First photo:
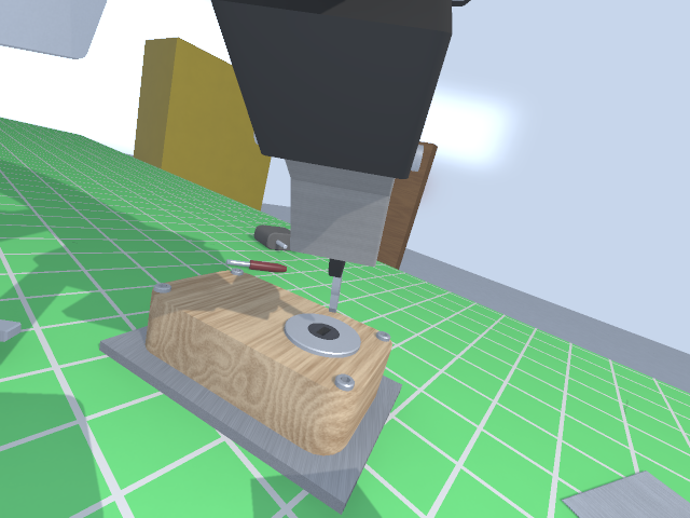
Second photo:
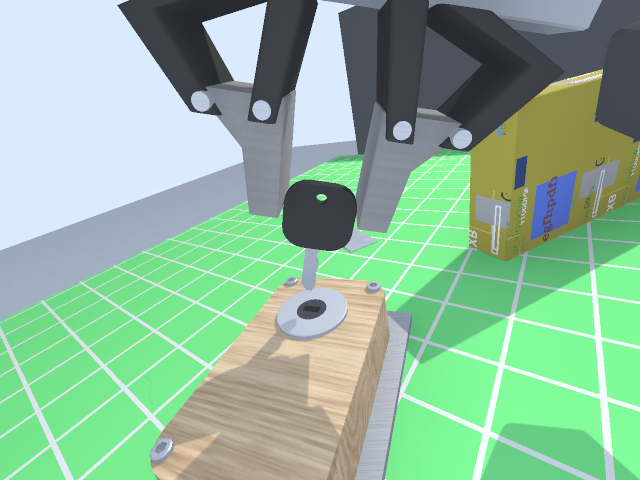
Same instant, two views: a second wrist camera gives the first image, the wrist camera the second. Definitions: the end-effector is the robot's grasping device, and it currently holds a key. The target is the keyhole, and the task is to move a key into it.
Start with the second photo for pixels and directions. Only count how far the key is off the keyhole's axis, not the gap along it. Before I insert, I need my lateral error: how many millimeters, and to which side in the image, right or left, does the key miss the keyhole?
1 mm, right

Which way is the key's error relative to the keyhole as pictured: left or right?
Right

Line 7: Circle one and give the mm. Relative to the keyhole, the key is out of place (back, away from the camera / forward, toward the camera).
Back, away from the camera, 1 mm

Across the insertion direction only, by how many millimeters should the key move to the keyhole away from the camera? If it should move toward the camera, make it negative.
-1 mm

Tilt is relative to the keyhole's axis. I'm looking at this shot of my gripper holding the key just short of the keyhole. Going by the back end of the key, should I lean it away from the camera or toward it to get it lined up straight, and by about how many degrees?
Away from the camera, 10.0°

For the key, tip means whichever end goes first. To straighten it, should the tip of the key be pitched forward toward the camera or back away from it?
The tip should be pitched forward toward the camera.

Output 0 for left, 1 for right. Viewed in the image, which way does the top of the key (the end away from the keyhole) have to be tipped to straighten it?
0

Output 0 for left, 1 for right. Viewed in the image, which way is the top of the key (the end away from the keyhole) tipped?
1

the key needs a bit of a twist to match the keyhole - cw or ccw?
cw
